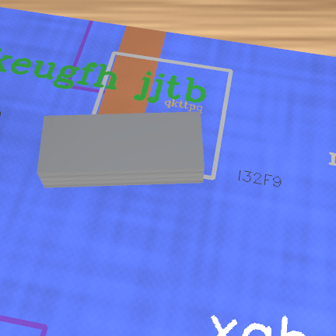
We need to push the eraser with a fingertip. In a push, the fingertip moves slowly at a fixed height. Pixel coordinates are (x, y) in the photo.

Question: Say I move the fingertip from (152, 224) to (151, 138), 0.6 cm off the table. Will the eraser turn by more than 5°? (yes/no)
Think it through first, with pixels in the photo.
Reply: In the photo, it goes mostly up.
The center of mass is at (123, 149).
The push's line passes right of the center of mass.
Pushing up, right of the center of mass, turns it counterclockwise.
Answer: yes
